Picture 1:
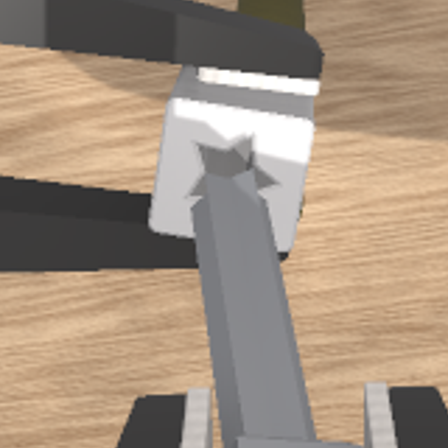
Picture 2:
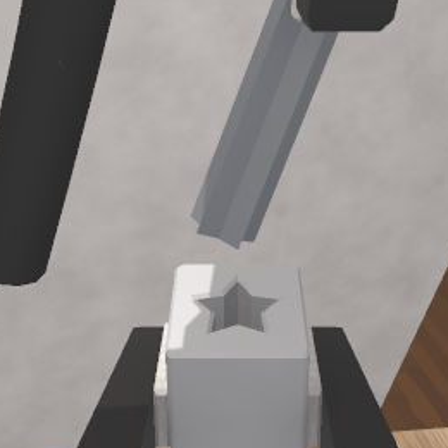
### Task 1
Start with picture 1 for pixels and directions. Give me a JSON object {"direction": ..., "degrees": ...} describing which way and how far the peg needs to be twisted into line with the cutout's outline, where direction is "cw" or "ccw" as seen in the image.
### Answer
{"direction": "ccw", "degrees": 8.6}
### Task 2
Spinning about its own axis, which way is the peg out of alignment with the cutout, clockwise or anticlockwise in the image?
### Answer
It's out clockwise.
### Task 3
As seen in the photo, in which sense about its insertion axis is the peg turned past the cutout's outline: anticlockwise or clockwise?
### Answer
clockwise
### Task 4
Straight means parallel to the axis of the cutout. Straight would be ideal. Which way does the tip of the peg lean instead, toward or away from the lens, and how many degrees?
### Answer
Toward the lens, 21.1°
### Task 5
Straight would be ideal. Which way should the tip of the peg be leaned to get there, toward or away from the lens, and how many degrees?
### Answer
Away from the lens, 21.1°
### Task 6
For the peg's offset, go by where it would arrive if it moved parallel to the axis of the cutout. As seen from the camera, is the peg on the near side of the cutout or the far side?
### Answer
near
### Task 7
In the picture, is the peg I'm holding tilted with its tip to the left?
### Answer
Yes
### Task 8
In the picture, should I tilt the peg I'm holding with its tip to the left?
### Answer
No
